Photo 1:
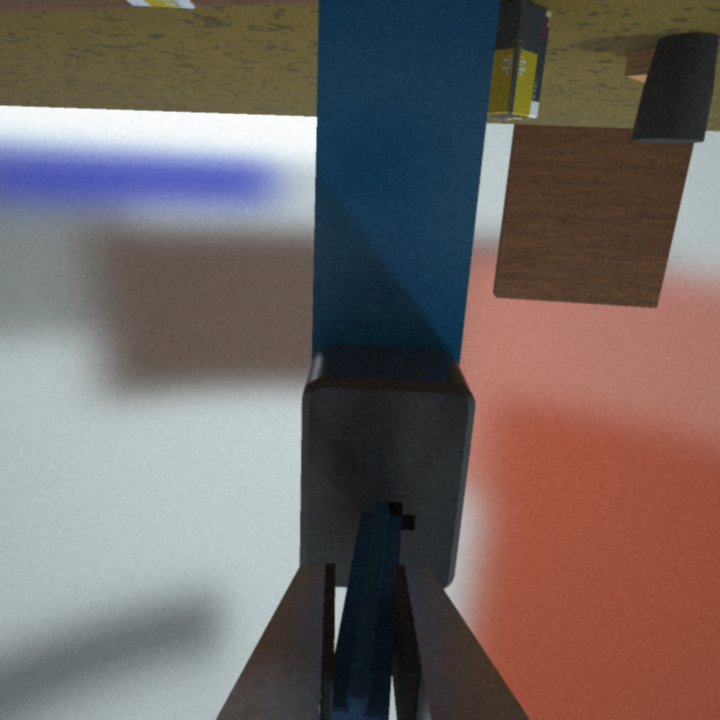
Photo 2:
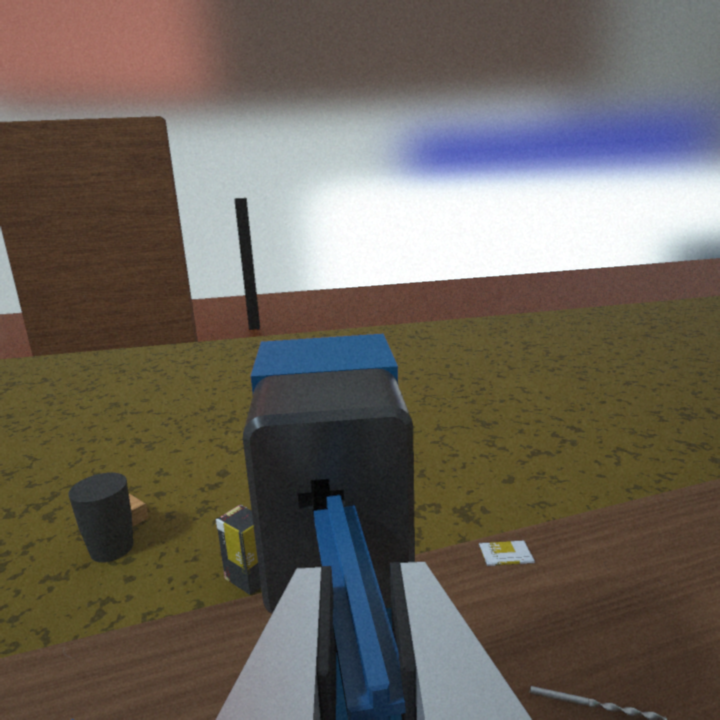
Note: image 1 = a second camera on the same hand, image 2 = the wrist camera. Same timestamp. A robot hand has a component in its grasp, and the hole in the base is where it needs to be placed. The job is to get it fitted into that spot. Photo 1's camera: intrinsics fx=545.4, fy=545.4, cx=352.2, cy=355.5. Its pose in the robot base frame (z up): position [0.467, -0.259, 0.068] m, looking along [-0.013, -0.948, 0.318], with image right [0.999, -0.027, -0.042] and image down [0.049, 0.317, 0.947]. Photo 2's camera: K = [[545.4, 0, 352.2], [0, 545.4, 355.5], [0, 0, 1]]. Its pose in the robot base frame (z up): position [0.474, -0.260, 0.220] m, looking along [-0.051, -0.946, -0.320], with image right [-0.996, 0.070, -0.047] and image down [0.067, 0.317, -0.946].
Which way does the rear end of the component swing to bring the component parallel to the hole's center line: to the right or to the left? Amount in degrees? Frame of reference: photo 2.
Left, 6°
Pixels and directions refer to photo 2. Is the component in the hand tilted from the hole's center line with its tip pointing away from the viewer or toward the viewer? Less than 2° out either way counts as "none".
none
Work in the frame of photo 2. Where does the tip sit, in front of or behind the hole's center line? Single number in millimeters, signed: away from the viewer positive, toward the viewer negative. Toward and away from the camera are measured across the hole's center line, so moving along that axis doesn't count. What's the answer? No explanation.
2.3
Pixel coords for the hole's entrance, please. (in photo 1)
(392,521)
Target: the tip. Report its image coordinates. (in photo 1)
(381,518)
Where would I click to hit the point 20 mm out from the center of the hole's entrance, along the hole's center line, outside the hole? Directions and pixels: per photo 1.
(396,580)
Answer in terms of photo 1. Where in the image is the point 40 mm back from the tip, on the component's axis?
(363,660)
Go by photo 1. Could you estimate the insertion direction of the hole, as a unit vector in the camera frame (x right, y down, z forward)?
[0.03, -0.32, 0.95]
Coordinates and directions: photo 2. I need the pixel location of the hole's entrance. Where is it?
(321,499)
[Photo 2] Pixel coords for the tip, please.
(334,512)
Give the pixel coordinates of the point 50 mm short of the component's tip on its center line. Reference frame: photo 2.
(379,708)
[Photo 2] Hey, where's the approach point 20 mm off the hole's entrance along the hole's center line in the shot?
(322,555)
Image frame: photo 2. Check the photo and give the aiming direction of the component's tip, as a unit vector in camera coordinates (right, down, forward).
[-0.17, -0.31, 0.94]
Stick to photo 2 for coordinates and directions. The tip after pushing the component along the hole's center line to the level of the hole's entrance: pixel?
(334,507)
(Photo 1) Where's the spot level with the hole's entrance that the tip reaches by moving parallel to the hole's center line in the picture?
(381,512)
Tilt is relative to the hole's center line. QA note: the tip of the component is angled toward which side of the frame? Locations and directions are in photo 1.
Right
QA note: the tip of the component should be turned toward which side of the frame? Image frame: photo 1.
Left
